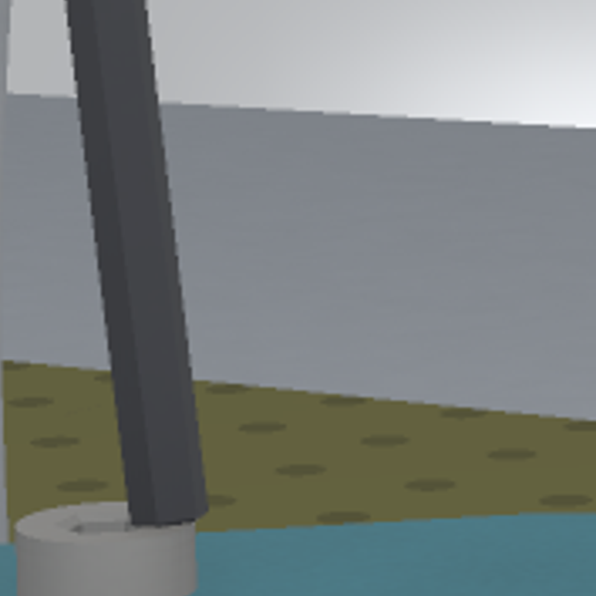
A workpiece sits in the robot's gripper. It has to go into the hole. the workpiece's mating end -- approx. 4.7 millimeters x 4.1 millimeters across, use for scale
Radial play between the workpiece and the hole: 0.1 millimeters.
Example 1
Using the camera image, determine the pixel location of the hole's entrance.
[105, 522]

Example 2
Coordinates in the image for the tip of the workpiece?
[170, 521]

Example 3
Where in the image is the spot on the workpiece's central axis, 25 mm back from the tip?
[117, 96]

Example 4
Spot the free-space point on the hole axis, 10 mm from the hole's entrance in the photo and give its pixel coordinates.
[99, 355]

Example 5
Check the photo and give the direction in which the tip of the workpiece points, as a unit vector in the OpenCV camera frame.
[0.11, 0.99, 0.09]

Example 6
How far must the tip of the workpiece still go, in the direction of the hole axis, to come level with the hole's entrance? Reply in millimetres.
0.4 mm

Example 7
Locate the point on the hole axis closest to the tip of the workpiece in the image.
[104, 515]

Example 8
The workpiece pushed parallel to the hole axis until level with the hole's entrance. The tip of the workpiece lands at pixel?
[170, 527]

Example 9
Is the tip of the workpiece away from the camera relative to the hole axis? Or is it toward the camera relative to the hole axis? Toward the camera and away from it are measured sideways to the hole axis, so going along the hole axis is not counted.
toward

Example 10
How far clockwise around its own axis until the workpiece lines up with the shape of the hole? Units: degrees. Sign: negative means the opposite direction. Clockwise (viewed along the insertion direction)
9

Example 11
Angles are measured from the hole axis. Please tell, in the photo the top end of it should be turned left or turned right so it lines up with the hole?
right

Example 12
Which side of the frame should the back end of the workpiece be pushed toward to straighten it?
Right

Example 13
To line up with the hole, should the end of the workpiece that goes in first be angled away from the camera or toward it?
away

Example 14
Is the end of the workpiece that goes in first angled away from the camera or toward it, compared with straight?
toward
